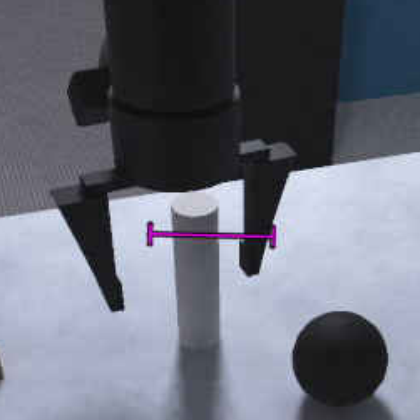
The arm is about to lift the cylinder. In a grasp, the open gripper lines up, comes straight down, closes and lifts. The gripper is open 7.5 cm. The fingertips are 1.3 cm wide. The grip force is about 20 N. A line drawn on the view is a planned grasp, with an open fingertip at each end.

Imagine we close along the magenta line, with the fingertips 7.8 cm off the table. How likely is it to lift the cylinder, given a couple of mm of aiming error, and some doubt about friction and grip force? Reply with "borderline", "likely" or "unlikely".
likely
